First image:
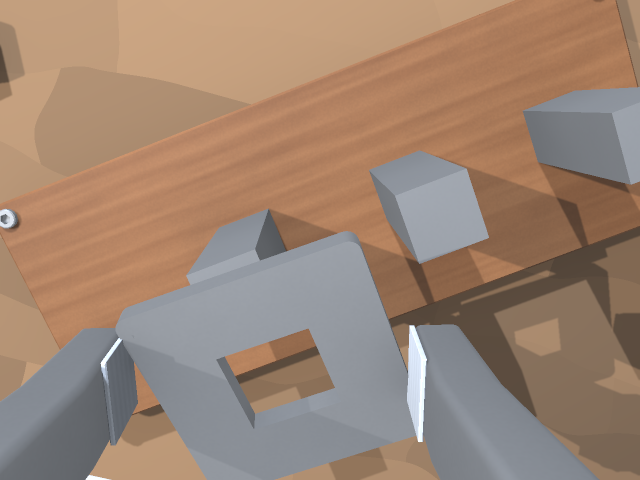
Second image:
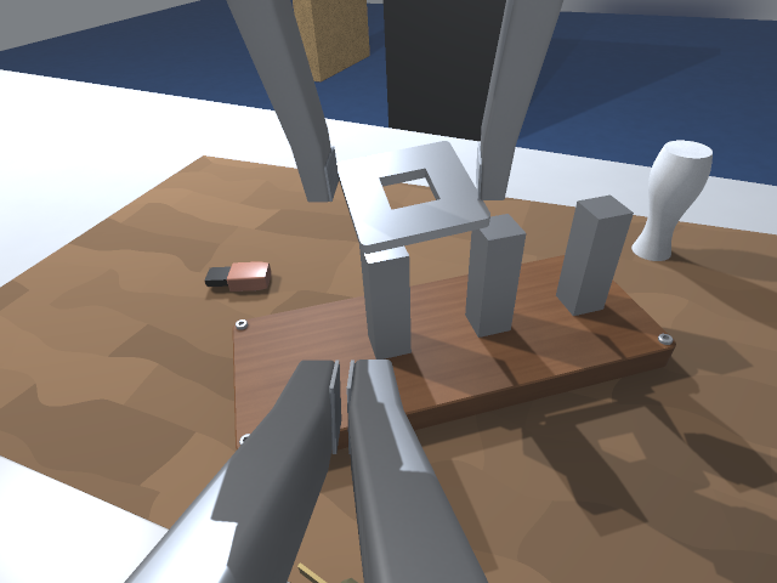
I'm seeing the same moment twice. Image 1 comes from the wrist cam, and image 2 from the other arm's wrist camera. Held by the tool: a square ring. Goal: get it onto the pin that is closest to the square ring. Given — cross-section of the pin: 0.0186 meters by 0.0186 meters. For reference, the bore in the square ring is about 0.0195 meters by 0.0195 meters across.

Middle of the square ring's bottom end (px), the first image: (280, 366)
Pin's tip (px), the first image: (234, 295)
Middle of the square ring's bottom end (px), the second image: (409, 197)
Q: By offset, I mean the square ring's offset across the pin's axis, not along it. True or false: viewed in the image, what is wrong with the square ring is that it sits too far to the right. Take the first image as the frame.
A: True
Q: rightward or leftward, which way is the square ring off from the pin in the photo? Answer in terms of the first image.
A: rightward
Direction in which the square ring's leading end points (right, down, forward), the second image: [0.04, 0.61, 0.79]
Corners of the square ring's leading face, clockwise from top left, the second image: (336, 172), (447, 149), (491, 226), (362, 255)
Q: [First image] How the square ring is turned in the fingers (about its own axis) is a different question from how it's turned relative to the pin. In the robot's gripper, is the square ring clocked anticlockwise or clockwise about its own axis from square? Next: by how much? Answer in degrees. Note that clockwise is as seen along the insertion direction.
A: Anticlockwise, 19.5°
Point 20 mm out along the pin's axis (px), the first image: (225, 323)
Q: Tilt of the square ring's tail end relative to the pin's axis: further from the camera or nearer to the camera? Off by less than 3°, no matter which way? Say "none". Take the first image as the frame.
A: Further
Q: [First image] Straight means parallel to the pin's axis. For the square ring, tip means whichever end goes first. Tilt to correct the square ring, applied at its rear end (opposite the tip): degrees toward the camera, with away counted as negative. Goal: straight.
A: 12.1°
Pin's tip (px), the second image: (383, 248)
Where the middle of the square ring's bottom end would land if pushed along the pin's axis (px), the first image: (284, 319)
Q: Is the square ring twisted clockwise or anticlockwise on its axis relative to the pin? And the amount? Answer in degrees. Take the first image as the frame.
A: Clockwise, 0.5°
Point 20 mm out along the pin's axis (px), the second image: (381, 208)
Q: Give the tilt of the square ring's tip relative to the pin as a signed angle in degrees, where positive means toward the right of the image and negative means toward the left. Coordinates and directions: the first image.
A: -4.2°
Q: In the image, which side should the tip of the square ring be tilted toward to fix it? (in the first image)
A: Right
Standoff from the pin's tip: 28.9 mm
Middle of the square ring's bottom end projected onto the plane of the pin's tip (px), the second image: (410, 257)
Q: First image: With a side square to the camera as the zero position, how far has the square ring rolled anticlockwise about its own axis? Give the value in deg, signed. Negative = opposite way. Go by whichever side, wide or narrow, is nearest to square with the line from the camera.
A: 22.1
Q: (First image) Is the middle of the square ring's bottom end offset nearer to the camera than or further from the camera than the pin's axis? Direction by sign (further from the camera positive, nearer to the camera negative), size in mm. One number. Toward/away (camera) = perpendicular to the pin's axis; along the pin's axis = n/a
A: 3.5
